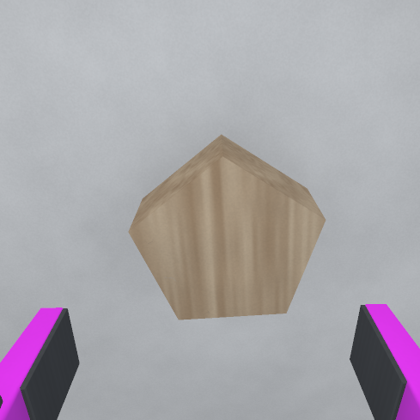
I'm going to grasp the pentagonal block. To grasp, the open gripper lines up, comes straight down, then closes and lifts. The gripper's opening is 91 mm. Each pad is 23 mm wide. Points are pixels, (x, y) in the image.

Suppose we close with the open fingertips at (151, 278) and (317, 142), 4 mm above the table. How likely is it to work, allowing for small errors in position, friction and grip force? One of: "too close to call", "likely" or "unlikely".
likely
